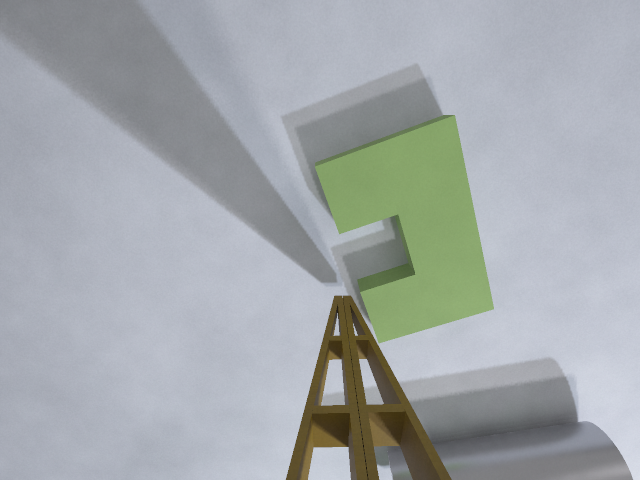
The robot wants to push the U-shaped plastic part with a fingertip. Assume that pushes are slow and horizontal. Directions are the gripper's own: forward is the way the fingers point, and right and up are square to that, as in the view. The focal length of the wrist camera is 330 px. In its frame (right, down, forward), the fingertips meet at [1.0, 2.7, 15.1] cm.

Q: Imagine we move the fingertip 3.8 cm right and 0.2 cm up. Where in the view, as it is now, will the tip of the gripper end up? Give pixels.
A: [426, 294]

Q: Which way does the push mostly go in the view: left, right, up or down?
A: right

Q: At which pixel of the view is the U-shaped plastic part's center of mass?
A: [414, 236]

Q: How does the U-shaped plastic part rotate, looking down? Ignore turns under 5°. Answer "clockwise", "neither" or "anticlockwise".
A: anticlockwise

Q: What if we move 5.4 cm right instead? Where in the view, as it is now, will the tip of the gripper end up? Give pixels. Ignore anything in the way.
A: [459, 296]
